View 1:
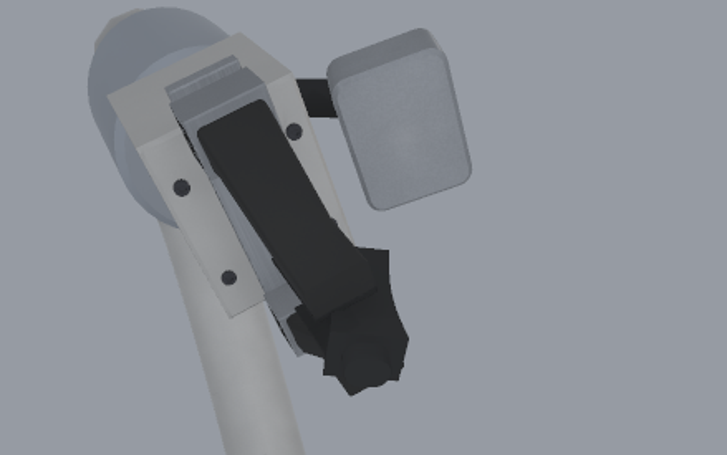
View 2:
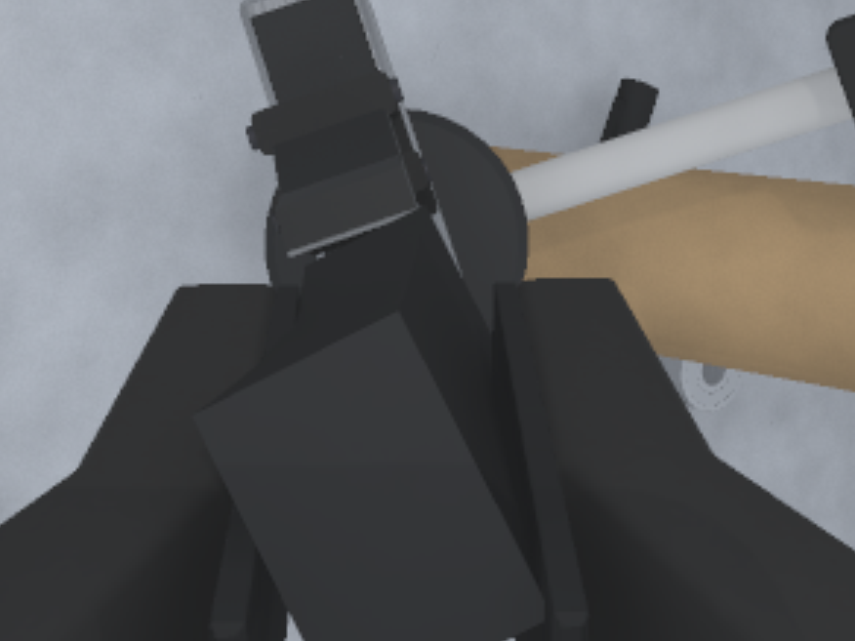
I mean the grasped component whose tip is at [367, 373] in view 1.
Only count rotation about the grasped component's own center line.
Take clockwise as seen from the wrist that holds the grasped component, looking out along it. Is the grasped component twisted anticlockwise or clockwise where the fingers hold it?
anticlockwise
